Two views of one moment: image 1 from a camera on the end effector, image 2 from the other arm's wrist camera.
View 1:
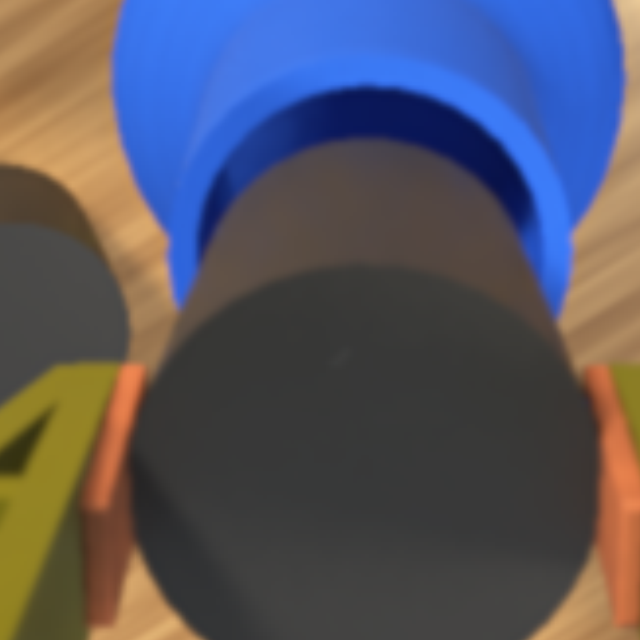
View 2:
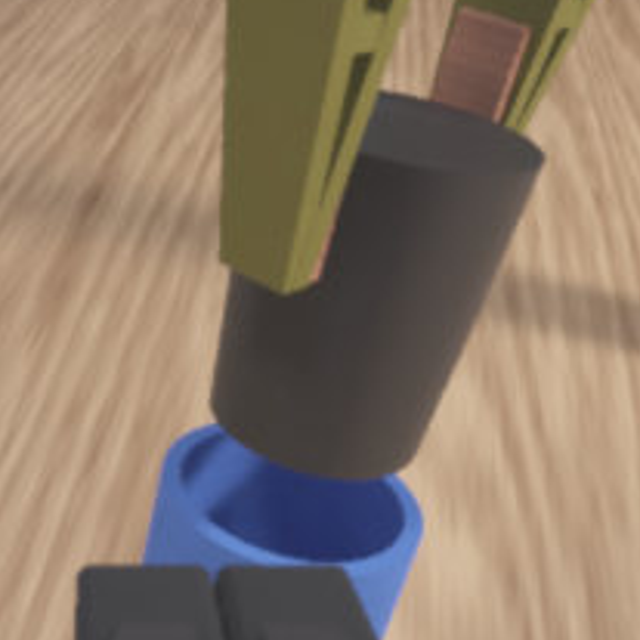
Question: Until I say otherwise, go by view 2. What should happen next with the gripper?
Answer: It's lined up and straight, so push it straight in.
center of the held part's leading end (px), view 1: (366, 299)
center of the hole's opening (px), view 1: (369, 256)
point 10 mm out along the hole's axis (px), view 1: (370, 292)
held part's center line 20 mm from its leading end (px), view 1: (365, 384)
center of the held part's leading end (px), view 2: (312, 418)
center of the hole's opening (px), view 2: (291, 490)
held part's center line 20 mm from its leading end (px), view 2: (353, 282)
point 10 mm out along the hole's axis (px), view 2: (309, 429)
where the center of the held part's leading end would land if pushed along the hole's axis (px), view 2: (292, 488)
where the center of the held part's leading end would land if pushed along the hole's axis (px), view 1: (366, 257)
